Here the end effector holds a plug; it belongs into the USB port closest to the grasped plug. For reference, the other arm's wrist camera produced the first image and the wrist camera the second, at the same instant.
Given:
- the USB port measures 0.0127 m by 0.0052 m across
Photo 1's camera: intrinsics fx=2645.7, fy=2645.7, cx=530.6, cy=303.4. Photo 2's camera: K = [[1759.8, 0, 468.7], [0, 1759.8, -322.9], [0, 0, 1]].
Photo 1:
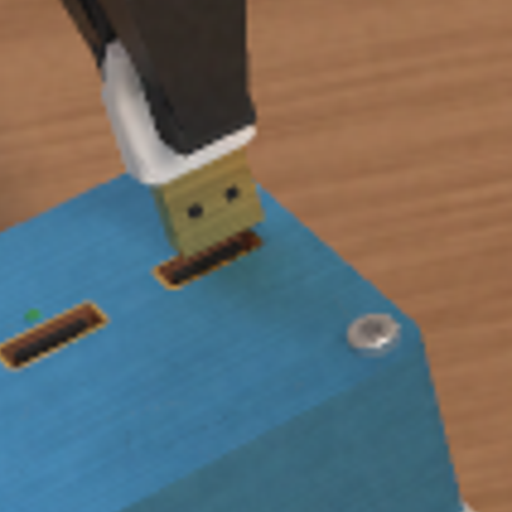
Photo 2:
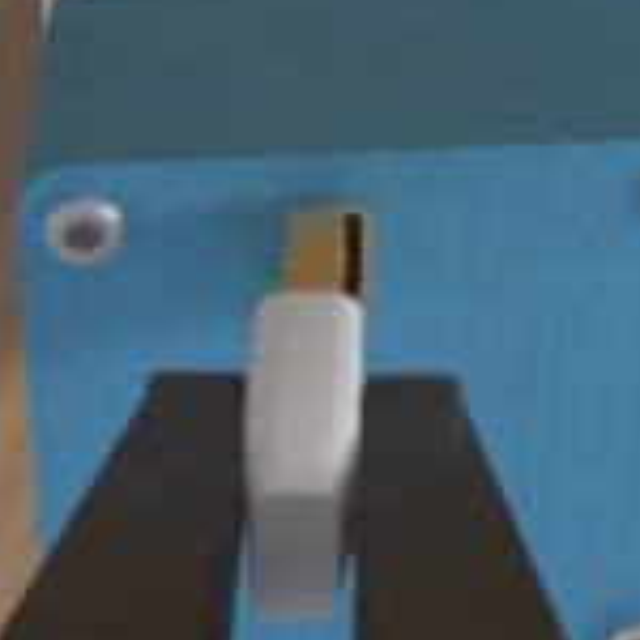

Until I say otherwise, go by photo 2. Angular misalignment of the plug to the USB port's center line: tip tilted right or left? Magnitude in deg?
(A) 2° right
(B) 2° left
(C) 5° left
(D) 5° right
D
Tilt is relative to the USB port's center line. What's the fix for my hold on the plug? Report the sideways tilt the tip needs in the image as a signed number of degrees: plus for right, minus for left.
-5°
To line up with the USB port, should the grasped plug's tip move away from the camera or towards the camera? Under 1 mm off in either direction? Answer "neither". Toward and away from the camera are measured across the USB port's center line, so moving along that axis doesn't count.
Away
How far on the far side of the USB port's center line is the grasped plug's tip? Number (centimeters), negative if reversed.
-0.27
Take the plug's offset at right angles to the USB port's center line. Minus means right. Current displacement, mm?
1.2 mm
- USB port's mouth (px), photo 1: [207, 256]
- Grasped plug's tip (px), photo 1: [218, 234]
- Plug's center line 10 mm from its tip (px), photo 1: [196, 167]
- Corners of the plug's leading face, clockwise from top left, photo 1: [169, 248], [251, 208], [266, 220], [184, 260]
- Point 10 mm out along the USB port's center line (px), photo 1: [188, 193]
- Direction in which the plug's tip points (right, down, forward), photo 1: [0.21, 0.82, 0.53]
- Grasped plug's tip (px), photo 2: [315, 262]
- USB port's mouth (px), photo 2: [330, 275]
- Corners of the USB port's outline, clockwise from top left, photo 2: [300, 216], [363, 213], [360, 331], [299, 335]
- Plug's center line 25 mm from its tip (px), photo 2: [298, 508]
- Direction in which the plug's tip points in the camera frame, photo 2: [-0.03, -0.38, 0.92]
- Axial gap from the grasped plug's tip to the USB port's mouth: 0.14 cm
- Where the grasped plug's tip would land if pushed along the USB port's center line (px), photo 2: [314, 251]
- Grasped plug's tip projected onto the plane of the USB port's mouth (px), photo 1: [220, 243]
